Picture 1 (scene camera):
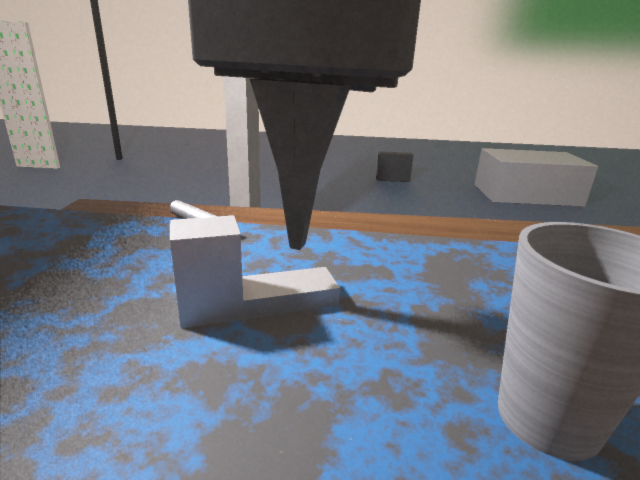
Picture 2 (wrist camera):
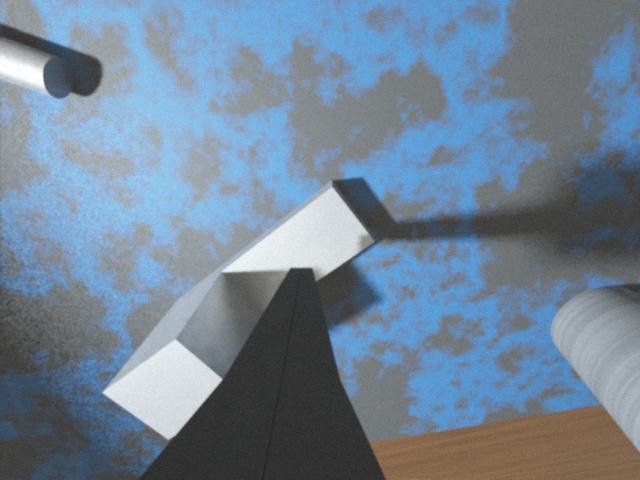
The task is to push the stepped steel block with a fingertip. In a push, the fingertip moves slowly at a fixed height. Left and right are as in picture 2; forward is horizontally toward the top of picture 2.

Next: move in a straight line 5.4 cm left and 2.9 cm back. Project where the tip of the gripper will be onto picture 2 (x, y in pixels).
(186, 331)

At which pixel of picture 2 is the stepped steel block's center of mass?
(230, 311)

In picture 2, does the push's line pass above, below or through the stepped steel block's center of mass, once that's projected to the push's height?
Above it

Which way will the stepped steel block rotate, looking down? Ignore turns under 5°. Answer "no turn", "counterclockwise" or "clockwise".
counterclockwise
